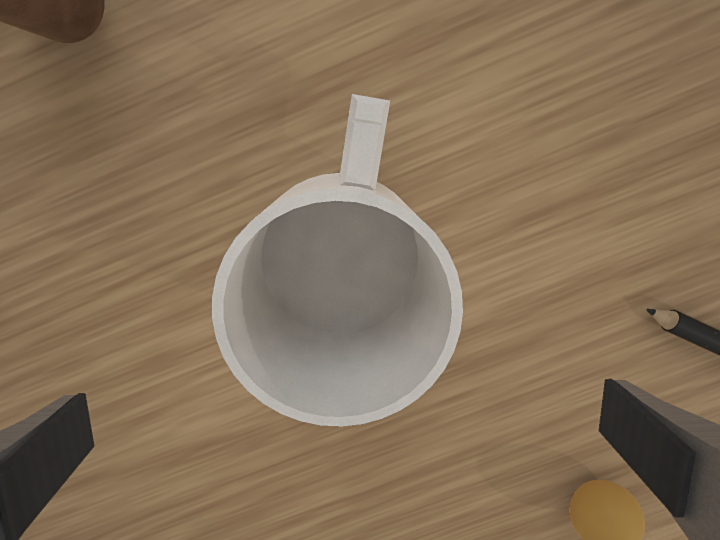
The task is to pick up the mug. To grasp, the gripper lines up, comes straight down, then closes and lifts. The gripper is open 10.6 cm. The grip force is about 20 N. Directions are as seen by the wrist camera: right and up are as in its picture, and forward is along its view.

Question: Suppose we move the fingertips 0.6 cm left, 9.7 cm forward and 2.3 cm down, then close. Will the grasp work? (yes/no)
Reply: no

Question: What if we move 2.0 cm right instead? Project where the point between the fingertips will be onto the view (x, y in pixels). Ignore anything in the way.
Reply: (445, 412)

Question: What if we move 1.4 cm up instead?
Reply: (349, 342)

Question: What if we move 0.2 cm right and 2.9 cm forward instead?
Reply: (360, 380)
